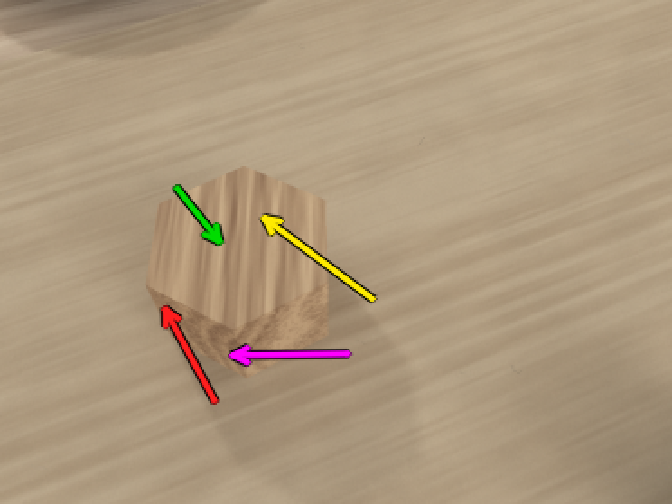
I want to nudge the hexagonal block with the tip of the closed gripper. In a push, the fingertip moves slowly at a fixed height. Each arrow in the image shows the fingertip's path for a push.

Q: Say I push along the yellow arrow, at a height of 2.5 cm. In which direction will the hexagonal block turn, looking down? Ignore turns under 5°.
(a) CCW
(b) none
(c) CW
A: a
